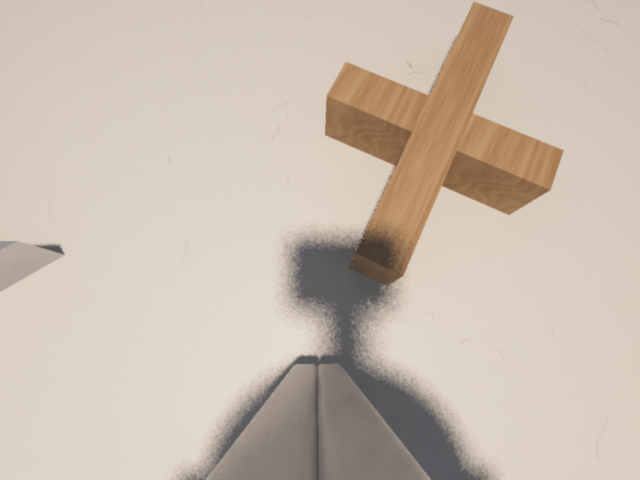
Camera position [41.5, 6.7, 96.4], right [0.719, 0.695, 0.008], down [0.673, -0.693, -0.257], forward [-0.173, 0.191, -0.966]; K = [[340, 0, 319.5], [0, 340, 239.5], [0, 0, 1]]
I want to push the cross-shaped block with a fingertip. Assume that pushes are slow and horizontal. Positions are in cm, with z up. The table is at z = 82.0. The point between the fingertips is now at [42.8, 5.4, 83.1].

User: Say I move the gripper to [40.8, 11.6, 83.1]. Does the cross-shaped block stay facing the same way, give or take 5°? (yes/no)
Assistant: yes
